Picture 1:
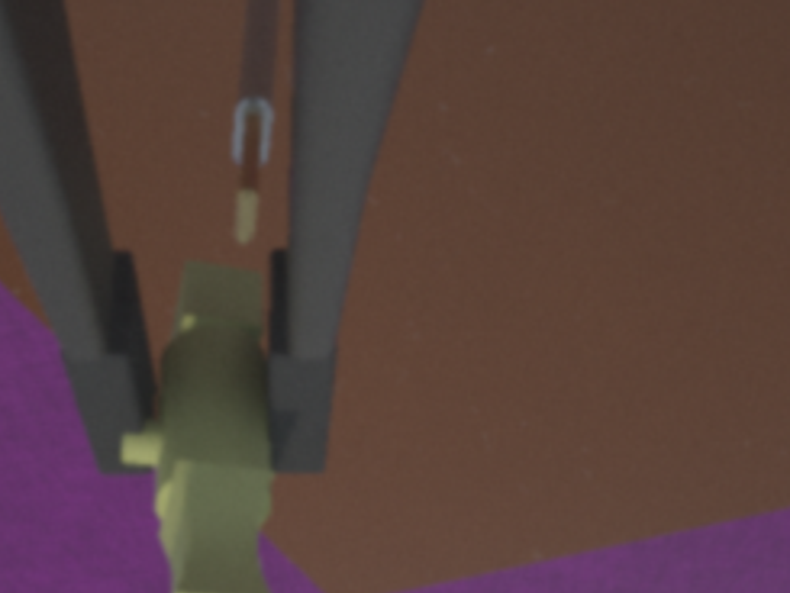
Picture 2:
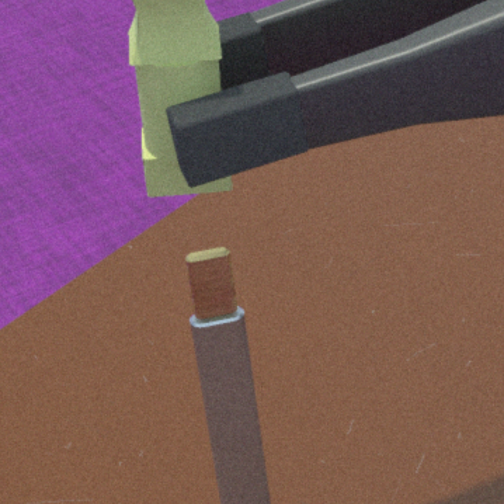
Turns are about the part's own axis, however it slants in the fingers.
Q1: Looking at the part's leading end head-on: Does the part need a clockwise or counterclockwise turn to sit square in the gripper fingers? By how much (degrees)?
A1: 13.6 degrees clockwise
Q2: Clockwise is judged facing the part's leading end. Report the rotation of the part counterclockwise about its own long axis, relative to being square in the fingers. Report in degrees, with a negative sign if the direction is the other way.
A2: 13.6
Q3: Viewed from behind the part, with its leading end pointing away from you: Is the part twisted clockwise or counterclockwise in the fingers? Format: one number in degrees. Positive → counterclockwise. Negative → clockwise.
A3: -13.6
